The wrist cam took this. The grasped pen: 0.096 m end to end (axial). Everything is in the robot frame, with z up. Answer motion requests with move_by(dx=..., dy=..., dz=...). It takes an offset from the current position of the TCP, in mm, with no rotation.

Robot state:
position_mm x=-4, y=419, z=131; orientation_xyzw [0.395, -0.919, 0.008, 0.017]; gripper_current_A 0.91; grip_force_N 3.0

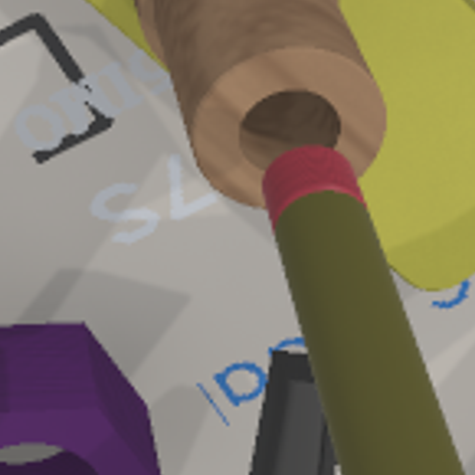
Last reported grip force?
3.0 N
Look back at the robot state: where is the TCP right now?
x=-4, y=419, z=131
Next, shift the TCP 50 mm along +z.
move_by(dx=0, dy=0, dz=50)
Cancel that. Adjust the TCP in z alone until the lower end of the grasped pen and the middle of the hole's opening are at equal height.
move_by(dx=0, dy=0, dz=-9)
